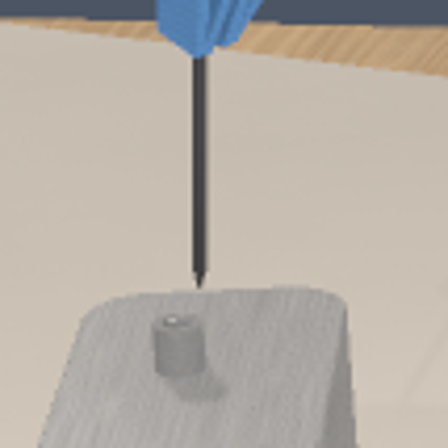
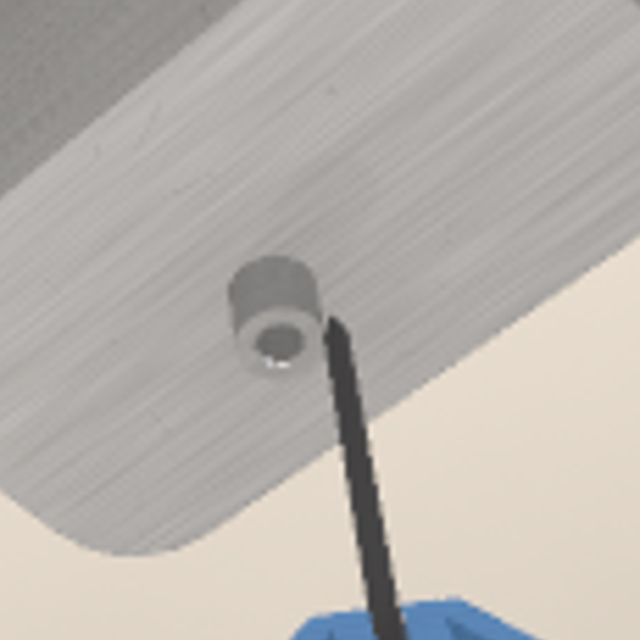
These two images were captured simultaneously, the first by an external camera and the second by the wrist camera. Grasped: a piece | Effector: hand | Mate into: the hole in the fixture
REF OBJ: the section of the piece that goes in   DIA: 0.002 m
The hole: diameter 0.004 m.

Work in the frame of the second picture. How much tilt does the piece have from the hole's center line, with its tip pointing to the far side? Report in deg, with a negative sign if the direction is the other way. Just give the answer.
5.6
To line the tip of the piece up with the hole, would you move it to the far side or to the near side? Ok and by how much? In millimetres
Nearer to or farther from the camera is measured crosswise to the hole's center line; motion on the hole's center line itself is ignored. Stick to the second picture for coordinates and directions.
8.6 mm to the far side
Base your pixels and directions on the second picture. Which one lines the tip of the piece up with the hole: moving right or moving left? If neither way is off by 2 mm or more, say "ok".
Left
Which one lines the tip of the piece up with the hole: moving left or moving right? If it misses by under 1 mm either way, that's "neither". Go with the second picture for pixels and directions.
Left
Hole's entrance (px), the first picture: x=177, y=322
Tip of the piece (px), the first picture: x=199, y=289
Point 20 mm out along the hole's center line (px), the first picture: x=165, y=193
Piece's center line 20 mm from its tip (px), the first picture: x=199, y=160
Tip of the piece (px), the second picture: x=332, y=315
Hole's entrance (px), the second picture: x=280, y=344
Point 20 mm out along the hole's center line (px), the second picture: x=304, y=513
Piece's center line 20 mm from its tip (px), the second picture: x=360, y=473
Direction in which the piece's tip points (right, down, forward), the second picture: [-0.03, -0.52, 0.86]
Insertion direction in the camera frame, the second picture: [-0.05, -0.59, 0.80]
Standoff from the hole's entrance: 8.1 mm
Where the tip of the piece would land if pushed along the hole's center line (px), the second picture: x=321, y=253
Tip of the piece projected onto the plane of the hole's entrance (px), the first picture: x=204, y=341
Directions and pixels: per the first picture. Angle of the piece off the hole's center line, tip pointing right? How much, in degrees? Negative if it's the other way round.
-4.5
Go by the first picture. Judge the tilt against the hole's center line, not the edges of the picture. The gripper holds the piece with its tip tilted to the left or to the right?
The tip is tilted to the left.
